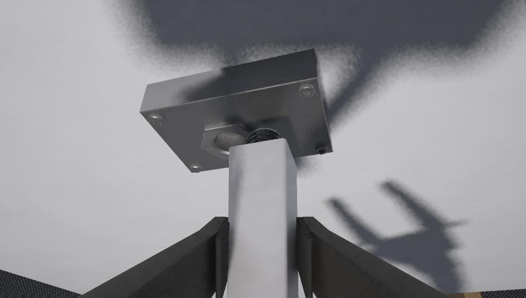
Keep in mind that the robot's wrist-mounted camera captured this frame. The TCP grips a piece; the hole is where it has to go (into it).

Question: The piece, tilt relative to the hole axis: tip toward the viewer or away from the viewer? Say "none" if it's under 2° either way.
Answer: none

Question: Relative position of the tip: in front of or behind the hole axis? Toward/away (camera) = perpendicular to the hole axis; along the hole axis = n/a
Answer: In front

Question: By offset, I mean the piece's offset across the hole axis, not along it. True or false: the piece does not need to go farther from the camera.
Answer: False
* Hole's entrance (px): x=230, y=144
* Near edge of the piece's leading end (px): x=265, y=127
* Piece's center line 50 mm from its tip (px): x=264, y=240
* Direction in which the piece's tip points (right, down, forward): [0.00, -0.82, 0.58]
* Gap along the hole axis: 4.1 mm
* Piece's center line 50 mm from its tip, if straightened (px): x=263, y=241
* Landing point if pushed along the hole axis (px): x=264, y=130
